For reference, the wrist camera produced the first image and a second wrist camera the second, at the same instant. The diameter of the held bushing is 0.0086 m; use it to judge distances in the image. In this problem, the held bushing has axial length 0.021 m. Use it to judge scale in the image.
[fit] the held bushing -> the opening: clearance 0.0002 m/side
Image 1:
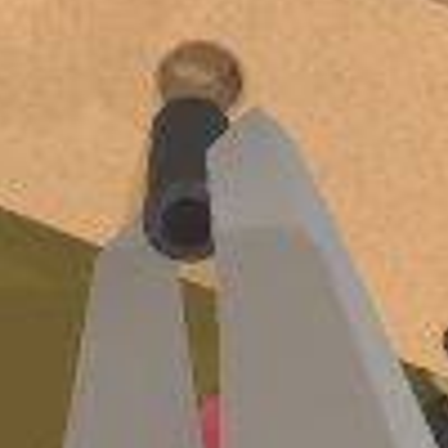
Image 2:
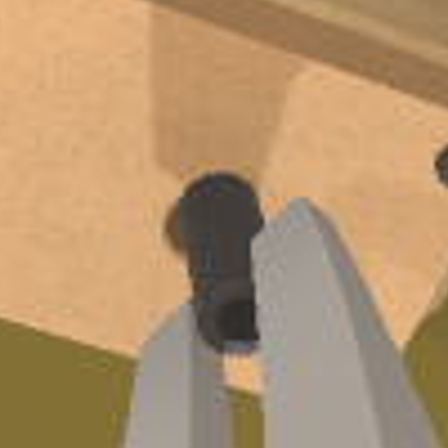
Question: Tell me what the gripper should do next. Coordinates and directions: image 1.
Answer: Shift the held bushing 0.8 mm right and 4.3 mm to the near side. Then push it straight in.
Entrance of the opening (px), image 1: (199, 85)
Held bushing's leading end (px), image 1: (191, 132)
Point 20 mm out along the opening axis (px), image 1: (198, 162)
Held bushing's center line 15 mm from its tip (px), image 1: (189, 194)
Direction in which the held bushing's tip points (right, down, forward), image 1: [0.05, -0.32, 0.95]
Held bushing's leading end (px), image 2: (219, 208)
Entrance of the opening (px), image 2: (208, 228)
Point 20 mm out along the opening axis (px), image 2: (228, 332)
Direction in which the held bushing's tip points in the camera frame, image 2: [-0.08, -0.43, 0.90]
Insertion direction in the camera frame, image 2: [-0.08, -0.43, 0.90]
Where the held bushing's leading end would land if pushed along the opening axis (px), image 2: (216, 194)
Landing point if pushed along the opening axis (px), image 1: (191, 121)
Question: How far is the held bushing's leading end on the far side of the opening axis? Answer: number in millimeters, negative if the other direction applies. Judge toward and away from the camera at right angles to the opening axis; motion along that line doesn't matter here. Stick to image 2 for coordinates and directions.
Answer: -4.0
